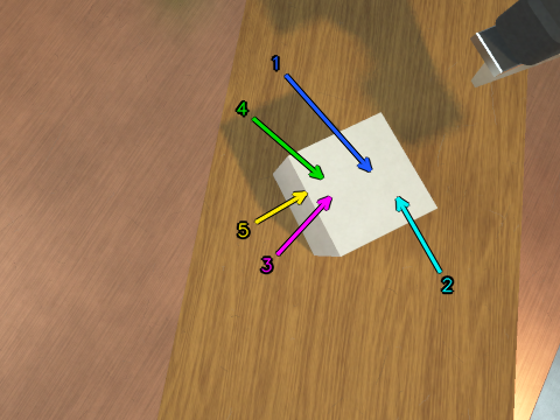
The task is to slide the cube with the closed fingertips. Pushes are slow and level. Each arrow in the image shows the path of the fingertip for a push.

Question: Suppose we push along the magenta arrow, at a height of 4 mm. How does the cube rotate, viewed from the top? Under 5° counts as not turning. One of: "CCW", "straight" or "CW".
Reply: straight
